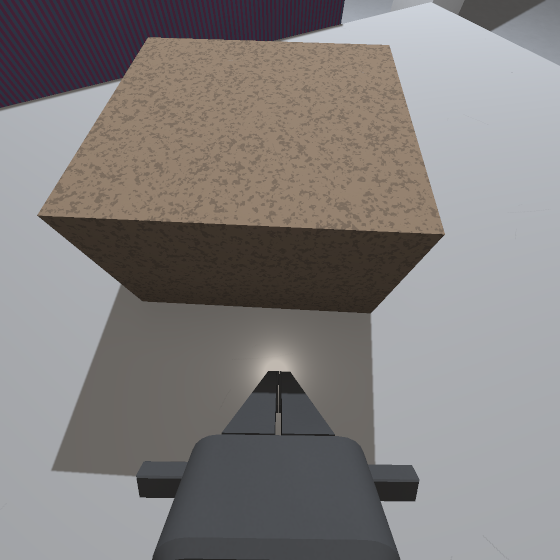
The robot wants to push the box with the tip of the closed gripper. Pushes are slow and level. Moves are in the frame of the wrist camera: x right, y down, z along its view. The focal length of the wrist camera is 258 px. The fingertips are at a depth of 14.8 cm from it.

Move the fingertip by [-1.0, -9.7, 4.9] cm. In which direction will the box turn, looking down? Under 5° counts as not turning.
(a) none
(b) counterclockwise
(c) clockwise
a

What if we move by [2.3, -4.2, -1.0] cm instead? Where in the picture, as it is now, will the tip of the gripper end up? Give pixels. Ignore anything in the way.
[322, 303]
